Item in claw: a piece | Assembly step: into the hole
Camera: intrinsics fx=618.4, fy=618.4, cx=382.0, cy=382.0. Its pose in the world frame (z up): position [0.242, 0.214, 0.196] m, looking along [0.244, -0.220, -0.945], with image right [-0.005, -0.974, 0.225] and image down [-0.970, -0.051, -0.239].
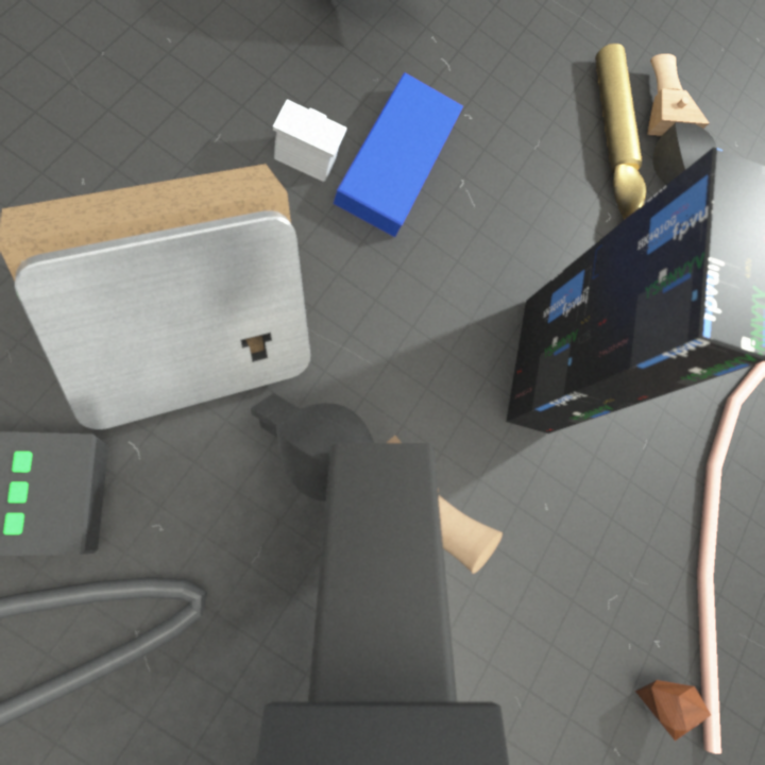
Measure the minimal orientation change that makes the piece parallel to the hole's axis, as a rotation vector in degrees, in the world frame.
[-16, -5, -22]
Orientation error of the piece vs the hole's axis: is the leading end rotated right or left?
left
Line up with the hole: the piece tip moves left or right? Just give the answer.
right
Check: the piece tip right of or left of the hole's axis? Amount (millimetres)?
left, 5 mm
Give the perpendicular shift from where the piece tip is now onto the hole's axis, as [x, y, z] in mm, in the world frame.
[2.2, -5.0, 0.6]
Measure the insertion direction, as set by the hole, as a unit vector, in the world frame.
[0.75, 0.26, -0.61]
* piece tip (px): [263, 411]
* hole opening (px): [257, 348]
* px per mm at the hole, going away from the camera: 2.7
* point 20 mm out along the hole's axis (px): [276, 389]
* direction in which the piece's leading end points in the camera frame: [-0.77, -0.40, 0.49]
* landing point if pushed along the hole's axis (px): [240, 354]
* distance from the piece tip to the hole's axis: 5 mm
